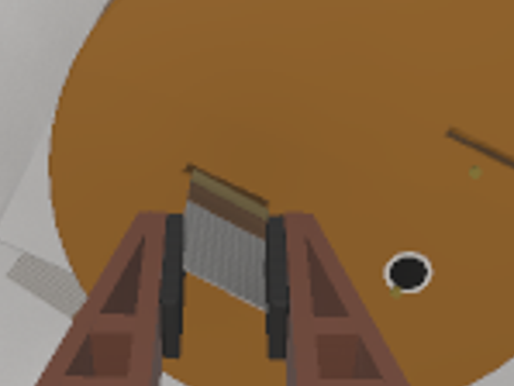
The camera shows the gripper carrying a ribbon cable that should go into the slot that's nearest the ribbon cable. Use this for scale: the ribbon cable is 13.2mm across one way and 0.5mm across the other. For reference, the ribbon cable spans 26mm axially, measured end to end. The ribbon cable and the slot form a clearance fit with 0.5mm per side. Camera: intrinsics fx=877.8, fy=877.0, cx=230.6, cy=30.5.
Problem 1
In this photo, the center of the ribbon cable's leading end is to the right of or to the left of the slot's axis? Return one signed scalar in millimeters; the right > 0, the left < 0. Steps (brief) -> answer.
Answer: Tip at (231, 190), slot at (226, 187)
Gap along the axis ≈ 4.4 mm
Pushed straight in, it lands at (231, 177)
Its miss has a component of 4.6 px to the right
Scale that way ≈ 6.38 px/mm
Offset = 4.6 / 6.38 = 0.7 mm
So: 0.7

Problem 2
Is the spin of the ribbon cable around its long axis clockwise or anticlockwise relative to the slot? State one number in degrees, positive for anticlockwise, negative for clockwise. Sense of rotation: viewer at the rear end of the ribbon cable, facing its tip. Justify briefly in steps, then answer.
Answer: Across its tip, its midline runs from (193, 170) to (268, 210)
Matched to the slot, that would run from (192, 172) to (269, 209)
So it's rolled about 2° clockwise
So: -2

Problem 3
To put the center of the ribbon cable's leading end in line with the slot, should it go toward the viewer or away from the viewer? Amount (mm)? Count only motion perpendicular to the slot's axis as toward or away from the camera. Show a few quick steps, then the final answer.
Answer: Tip at (231, 190), slot at (226, 187)
Gap along the axis ≈ 4.4 mm
Pushed straight in, it lands at (231, 177)
Its miss has a component of 9.7 px toward the viewer
Scale that way ≈ 5.78 px/mm
Offset = 9.7 / 5.78 = 1.7 mm
So: Away, 1.7 mm

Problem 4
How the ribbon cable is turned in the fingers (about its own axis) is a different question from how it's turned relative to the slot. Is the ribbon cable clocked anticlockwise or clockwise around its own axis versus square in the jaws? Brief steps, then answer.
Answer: Across its tip, its midline runs from (193, 170) to (268, 210)
Square in the fingers, that would run from (187, 189) to (274, 192)
So it's rolled about 29° clockwise
So: Clockwise

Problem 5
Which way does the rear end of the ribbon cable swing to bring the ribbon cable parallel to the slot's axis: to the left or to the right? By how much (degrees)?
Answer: Right, 1°
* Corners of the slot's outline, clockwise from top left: (188, 164), (269, 202), (264, 210), (183, 172)
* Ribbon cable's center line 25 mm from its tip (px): (223, 281)
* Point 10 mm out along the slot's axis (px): (225, 218)
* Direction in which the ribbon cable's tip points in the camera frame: [0.04, -0.28, 0.96]
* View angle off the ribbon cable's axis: 27°
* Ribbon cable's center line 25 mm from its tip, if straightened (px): (228, 284)
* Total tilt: 2°
